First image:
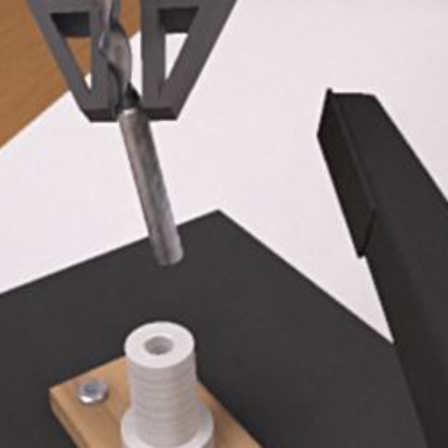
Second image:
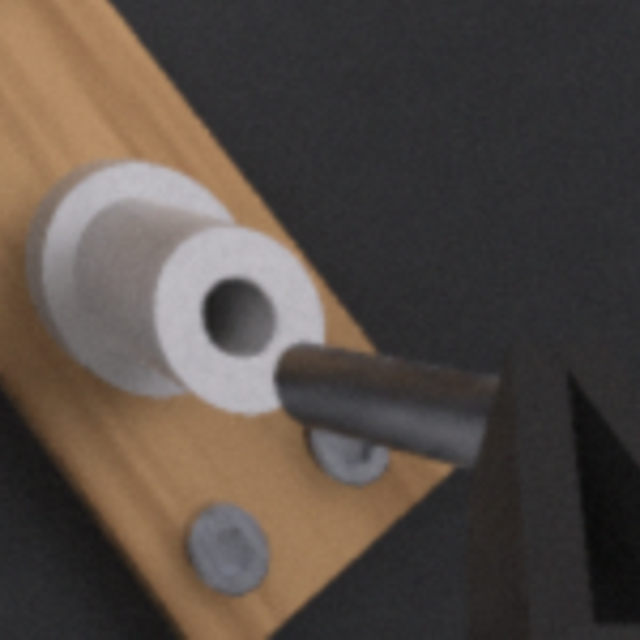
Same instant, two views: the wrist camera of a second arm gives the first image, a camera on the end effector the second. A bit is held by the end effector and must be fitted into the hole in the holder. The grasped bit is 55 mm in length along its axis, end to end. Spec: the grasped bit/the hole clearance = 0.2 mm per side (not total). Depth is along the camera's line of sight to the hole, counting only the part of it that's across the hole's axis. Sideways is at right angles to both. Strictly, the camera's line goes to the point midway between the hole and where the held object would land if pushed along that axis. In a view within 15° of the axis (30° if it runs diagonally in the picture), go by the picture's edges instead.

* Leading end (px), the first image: (169, 257)
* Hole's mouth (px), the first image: (159, 344)
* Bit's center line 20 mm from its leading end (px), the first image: (137, 136)
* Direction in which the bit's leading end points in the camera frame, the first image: [0.22, 0.86, 0.45]
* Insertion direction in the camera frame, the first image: [0.09, 0.91, 0.40]
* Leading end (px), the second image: (306, 384)
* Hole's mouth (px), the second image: (239, 318)
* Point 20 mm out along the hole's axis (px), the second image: (406, 393)
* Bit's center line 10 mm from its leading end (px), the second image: (424, 410)
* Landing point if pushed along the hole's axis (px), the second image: (199, 331)
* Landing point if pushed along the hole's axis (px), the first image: (176, 341)
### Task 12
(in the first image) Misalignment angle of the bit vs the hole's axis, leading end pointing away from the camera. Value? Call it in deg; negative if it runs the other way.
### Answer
4
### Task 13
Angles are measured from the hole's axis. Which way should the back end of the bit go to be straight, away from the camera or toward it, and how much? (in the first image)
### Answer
Away from the camera, 4 degrees.
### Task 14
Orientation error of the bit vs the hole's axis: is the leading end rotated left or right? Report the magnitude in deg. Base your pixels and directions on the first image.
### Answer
8° right
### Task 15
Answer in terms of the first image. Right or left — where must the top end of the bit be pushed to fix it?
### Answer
It must be pushed to the right.
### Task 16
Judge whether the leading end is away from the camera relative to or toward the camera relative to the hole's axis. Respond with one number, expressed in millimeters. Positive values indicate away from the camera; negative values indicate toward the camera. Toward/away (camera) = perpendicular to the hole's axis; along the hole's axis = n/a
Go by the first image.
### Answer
0.3
